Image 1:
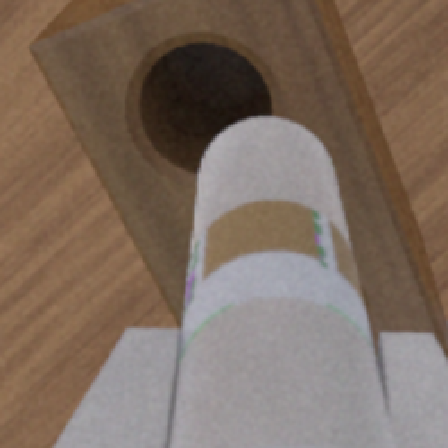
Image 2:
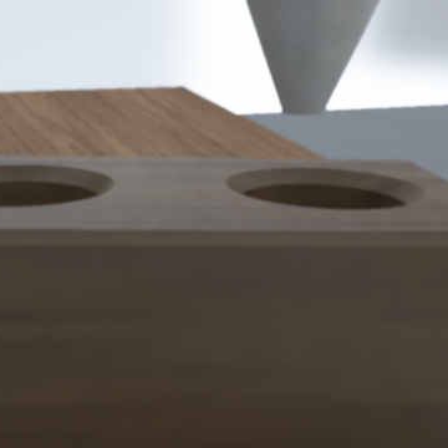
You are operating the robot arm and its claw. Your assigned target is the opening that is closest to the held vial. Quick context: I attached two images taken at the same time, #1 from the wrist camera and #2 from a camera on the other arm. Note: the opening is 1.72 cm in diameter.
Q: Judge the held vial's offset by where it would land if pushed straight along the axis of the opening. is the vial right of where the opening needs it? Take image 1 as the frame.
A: yes
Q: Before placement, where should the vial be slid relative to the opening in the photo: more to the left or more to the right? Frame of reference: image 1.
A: It should be slid more to the left.
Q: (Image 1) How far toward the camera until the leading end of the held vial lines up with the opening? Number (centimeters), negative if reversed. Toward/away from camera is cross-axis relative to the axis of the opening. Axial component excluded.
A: 0.0
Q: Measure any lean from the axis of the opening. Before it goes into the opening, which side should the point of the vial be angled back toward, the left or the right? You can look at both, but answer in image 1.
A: It should be angled back toward the right.
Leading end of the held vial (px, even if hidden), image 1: [265, 146]
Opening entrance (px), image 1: [205, 114]
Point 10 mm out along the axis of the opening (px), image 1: [199, 137]
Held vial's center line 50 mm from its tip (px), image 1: [276, 337]
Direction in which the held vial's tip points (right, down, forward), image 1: [-0.09, -0.53, 0.84]
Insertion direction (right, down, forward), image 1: [-0.06, -0.52, 0.85]
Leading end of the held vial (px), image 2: [302, 112]
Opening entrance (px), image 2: [323, 186]
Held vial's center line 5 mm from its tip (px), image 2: [307, 52]
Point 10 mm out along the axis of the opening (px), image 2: [334, 83]
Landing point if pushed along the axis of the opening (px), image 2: [294, 200]
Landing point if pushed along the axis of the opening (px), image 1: [266, 127]
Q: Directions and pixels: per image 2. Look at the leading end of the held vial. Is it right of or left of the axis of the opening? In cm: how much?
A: Left, 0.3 cm
